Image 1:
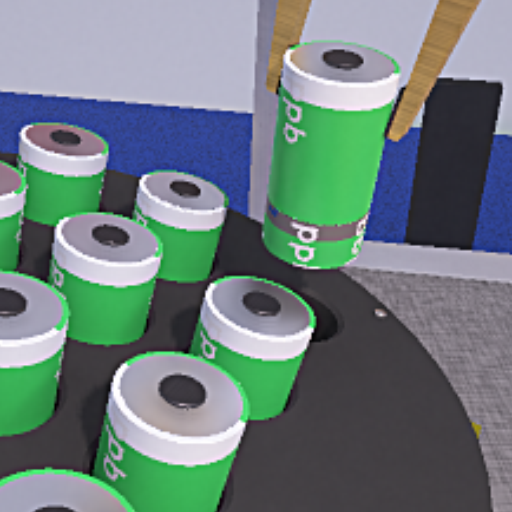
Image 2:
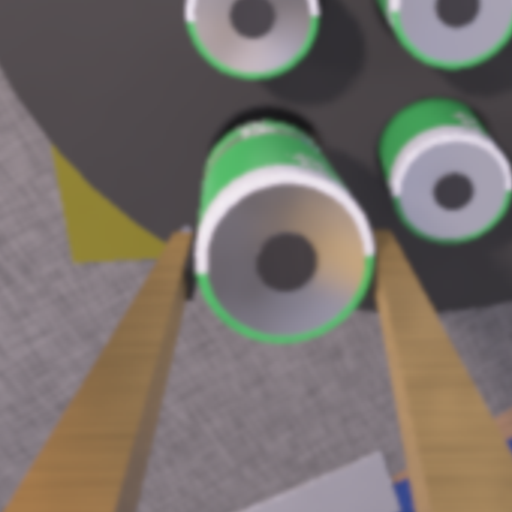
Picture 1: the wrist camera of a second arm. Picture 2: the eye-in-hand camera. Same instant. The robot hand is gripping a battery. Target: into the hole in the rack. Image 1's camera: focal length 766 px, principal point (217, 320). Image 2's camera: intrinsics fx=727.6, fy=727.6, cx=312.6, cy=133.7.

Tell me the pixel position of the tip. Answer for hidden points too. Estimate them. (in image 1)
(311, 240)
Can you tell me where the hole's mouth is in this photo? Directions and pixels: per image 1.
(292, 309)
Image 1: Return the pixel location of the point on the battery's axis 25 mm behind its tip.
(322, 174)
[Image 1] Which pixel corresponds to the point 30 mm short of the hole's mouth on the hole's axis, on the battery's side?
(318, 237)
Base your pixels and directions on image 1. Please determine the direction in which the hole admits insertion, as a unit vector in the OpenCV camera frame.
[-0.24, 0.81, 0.53]
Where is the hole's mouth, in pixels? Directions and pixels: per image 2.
(269, 163)
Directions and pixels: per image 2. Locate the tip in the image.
(266, 183)
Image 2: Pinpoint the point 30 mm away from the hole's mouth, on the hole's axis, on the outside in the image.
(266, 206)
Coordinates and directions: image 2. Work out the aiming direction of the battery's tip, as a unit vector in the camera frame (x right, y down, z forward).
[-0.12, -0.17, 0.98]
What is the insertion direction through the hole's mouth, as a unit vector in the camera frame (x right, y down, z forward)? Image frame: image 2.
[-0.02, -0.35, 0.94]
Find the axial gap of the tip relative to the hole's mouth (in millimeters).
31.4
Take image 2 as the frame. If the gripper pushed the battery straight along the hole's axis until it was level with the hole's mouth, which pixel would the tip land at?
(270, 141)
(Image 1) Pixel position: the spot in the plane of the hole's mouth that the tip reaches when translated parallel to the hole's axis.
(284, 317)
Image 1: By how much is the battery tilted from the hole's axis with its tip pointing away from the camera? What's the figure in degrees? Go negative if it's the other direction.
+9
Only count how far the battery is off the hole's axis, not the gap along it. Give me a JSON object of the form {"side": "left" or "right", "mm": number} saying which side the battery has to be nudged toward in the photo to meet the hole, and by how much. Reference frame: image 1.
{"side": "right", "mm": 1.9}
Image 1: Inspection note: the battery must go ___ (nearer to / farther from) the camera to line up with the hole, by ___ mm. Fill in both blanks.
Farther from, 7.3 mm
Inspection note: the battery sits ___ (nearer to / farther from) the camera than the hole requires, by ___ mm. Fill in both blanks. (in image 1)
Nearer to, 7.3 mm
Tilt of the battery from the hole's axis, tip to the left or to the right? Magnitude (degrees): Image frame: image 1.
8° right
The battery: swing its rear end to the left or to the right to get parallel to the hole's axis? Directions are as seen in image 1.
right
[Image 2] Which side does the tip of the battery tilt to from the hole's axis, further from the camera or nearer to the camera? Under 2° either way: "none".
further
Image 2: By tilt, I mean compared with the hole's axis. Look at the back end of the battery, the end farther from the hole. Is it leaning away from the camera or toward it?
Toward it
